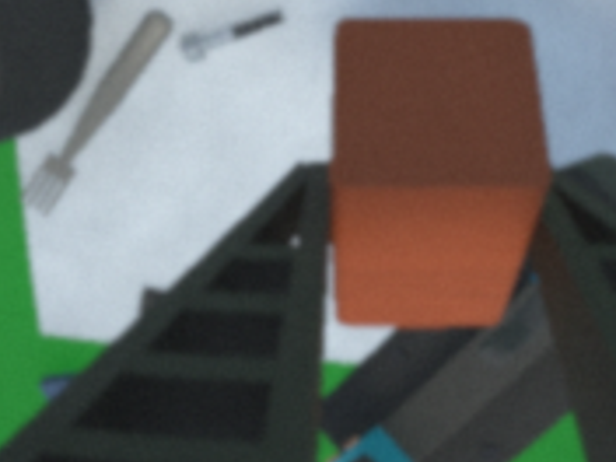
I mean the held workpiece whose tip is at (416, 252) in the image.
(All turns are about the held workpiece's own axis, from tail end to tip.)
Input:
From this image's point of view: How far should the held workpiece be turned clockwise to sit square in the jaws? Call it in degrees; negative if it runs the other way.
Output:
0
